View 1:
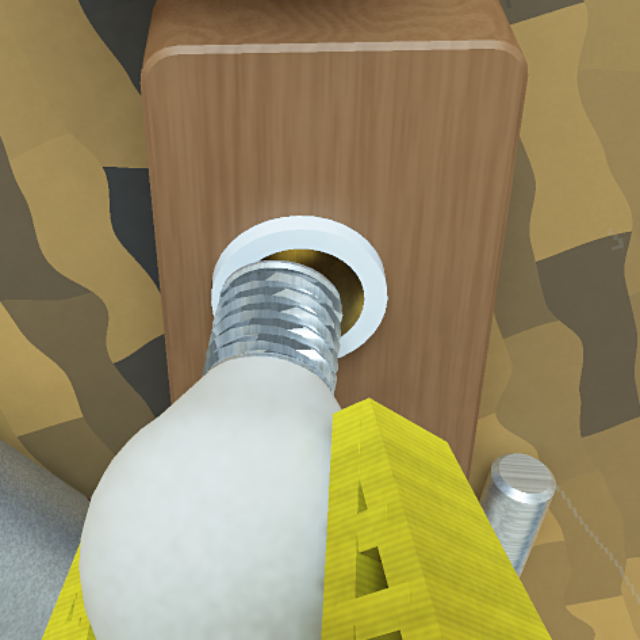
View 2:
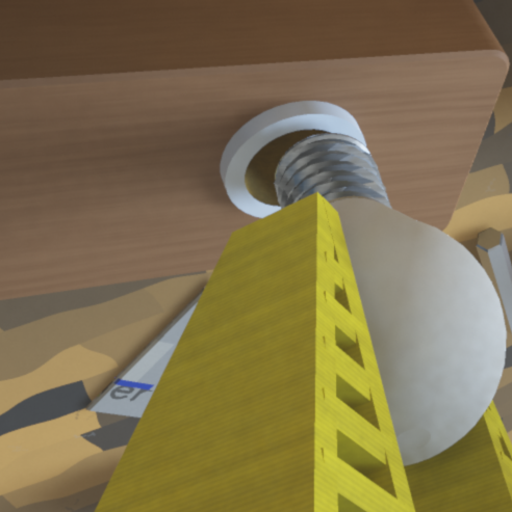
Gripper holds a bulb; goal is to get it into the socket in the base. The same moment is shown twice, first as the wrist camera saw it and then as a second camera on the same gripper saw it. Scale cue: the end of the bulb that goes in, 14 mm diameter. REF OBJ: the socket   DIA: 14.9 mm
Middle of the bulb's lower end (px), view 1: (281, 300)
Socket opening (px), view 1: (299, 301)
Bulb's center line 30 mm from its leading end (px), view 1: (245, 542)
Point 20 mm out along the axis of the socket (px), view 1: (306, 429)
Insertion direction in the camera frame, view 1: [-0.01, -0.60, 0.80]
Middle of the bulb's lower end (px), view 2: (324, 171)
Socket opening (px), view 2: (297, 169)
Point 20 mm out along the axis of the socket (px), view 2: (344, 281)
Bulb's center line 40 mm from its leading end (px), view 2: (398, 399)
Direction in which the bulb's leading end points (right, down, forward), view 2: [-0.27, -0.71, 0.65]
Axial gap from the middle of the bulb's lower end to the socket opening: 3.0 mm
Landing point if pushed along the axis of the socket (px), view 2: (317, 156)
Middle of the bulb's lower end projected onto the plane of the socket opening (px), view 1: (280, 284)
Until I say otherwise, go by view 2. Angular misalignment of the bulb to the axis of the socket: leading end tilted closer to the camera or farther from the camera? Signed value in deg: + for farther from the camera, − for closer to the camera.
9.9
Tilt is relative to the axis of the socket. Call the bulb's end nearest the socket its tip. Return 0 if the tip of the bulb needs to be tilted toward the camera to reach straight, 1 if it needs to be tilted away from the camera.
0
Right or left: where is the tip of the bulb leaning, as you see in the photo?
right
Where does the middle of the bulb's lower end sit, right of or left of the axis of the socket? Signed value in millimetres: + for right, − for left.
3.2
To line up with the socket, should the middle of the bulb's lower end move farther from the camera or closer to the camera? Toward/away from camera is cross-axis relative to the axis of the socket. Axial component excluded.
Farther
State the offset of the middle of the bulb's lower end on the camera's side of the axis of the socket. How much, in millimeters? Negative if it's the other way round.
0.9
